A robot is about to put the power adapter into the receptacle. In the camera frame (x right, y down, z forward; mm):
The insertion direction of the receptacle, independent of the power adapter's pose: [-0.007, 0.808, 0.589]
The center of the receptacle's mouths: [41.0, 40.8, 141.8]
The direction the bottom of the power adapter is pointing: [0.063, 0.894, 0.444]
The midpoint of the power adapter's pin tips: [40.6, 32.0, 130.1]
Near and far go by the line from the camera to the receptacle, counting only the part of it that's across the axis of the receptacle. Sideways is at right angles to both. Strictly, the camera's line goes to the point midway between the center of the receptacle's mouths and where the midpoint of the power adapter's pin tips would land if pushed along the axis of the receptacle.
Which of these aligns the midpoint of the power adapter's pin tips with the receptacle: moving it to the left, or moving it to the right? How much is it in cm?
0.1 cm left

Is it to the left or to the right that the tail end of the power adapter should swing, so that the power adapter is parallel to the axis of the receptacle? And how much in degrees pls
8° right

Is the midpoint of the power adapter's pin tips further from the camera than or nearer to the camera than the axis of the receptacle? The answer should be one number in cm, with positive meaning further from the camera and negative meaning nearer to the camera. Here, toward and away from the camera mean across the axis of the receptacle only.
-0.4

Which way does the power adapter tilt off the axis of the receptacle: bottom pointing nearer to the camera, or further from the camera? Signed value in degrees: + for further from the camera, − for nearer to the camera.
-7
